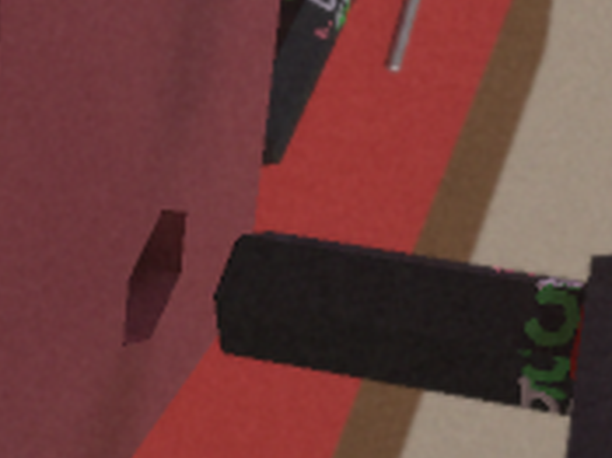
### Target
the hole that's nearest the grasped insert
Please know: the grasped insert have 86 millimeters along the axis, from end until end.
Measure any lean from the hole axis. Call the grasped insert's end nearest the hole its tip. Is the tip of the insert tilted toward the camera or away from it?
away
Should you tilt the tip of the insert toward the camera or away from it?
toward
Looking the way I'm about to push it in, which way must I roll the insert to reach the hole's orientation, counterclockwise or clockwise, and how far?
Clockwise, 5°.
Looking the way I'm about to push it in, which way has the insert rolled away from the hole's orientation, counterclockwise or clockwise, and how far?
Counterclockwise, 5°.
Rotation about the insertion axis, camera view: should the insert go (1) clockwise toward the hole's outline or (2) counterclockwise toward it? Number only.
1
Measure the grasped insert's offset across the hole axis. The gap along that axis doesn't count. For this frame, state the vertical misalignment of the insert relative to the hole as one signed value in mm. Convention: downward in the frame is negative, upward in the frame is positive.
+1.0 mm
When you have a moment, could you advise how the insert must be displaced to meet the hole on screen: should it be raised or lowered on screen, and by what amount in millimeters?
Lowered, 1.0 mm
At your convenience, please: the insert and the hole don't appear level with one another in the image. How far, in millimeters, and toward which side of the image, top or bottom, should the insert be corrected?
Toward the bottom, 1.0 mm
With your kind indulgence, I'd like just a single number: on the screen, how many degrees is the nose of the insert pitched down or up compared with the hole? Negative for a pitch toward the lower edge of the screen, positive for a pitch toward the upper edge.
-4°
